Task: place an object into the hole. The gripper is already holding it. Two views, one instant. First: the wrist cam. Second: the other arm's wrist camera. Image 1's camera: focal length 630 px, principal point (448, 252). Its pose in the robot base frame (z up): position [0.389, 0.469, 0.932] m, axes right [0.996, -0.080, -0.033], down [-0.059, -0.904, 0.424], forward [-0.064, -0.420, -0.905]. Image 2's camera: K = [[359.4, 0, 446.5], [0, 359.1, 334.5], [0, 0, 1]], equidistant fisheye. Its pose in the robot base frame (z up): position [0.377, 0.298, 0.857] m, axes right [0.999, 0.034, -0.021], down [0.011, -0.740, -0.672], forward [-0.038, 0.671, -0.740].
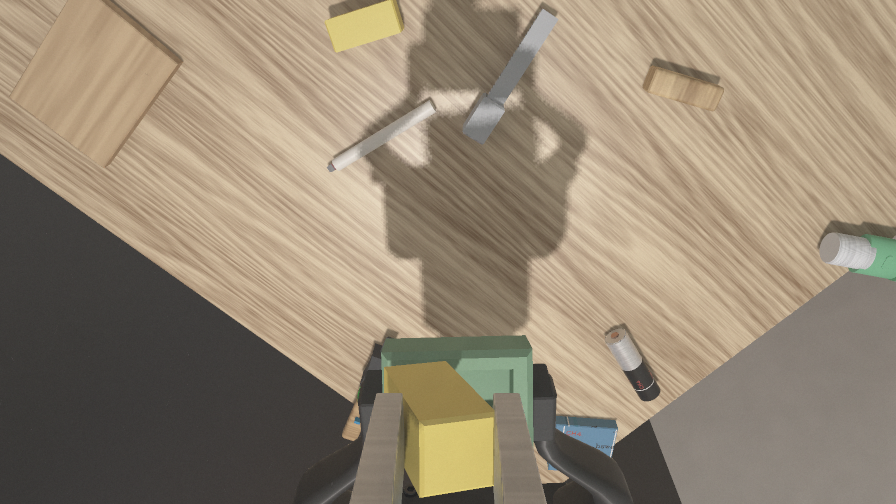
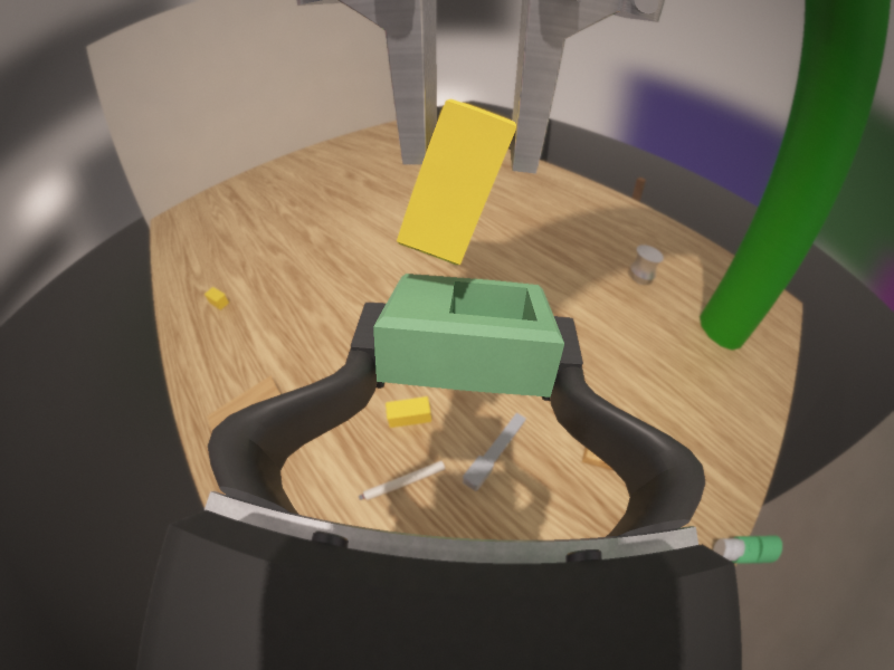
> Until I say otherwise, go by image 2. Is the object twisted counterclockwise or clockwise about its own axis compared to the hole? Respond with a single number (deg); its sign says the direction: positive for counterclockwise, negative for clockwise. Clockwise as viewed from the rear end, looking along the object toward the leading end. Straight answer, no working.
-1

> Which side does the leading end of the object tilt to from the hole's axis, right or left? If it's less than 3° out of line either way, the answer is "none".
Left

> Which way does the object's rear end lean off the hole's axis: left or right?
Right

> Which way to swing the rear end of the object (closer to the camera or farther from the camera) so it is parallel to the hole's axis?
Farther

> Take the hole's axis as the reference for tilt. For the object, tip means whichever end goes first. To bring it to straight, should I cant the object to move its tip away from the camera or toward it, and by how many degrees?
Tip toward the camera, 2°

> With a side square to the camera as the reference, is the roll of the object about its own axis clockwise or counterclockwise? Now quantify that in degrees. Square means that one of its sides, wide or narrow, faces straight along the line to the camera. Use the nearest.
2° clockwise

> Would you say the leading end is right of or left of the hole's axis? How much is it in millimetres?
15.6 mm left

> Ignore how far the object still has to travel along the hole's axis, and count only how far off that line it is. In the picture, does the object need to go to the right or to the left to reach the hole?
It needs to go to the right.

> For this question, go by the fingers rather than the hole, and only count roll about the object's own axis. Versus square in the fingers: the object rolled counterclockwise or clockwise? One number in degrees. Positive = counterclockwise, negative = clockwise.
0

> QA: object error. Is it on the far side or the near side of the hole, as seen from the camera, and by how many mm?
Far side, 7.5 mm

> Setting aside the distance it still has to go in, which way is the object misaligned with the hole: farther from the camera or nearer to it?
Farther
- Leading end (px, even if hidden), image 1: (414, 393)
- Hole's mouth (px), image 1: (477, 405)
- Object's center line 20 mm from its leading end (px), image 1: (437, 425)
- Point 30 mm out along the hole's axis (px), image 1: (484, 455)
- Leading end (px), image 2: (432, 246)
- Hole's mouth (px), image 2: (492, 299)
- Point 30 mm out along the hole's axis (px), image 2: (506, 171)
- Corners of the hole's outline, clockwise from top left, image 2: (454, 281), (527, 287), (537, 321), (449, 313)
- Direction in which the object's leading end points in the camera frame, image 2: [-0.34, 0.79, 0.51]
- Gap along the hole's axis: 9.8 mm
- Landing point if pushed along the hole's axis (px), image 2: (430, 282)
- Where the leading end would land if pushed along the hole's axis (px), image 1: (416, 380)

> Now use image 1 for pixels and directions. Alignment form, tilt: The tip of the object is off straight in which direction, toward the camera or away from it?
The tip is off straight by 2° toward the camera.

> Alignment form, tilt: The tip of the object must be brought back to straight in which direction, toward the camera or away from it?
The tip must be brought back 2° away from the camera.
